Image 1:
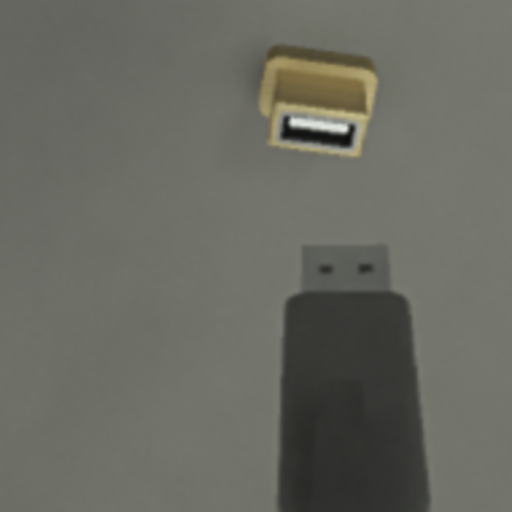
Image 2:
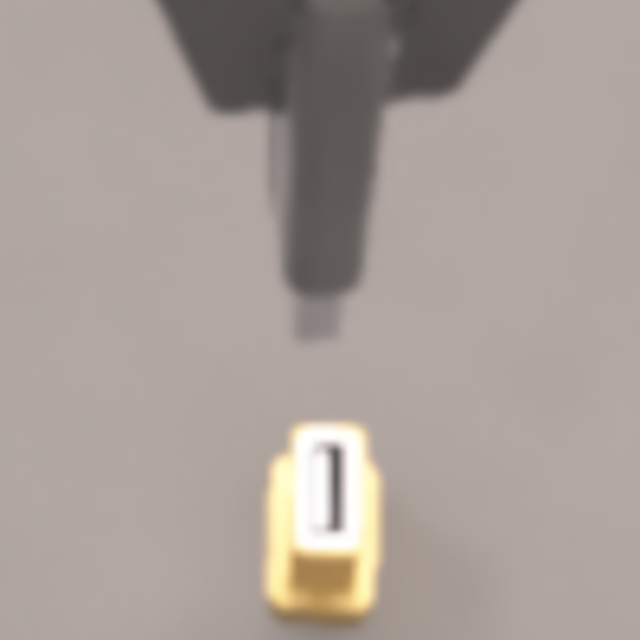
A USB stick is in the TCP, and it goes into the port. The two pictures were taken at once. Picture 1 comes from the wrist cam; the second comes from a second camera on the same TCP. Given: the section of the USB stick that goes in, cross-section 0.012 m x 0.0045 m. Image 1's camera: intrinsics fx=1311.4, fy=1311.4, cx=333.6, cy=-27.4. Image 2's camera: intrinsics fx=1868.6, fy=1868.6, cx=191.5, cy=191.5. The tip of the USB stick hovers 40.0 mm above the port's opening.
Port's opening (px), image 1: (318, 131)
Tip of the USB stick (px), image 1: (344, 257)
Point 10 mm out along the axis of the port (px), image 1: (318, 163)
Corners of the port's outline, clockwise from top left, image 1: (283, 114), (356, 124), (351, 149), (279, 139)
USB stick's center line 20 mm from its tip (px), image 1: (348, 353)
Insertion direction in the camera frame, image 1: [-0.01, -0.40, 0.92]
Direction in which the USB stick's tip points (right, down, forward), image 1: [-0.01, -0.40, 0.92]
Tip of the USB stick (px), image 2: (308, 288)
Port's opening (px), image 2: (328, 487)
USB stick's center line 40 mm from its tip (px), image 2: (330, 38)
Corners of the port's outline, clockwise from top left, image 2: (309, 438), (349, 440), (347, 538), (305, 536)
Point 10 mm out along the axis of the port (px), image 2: (333, 450)
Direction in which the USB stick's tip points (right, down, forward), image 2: [0.01, 0.55, 0.84]
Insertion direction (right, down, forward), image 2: [0.01, 0.55, 0.84]
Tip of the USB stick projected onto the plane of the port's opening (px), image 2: (293, 461)
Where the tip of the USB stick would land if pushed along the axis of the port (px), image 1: (339, 112)

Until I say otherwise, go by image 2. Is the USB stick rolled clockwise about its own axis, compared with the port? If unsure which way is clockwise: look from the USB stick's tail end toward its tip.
No

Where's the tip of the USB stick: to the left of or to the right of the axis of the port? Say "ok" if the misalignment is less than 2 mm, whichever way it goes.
Left

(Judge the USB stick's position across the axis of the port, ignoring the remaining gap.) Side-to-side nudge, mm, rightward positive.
4.4 mm

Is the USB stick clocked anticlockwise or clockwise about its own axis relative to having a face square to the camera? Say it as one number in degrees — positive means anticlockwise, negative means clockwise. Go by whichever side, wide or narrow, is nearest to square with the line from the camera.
12.1

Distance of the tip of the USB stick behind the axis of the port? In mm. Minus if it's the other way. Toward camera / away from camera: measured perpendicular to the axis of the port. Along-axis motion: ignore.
2.7

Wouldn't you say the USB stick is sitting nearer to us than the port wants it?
No
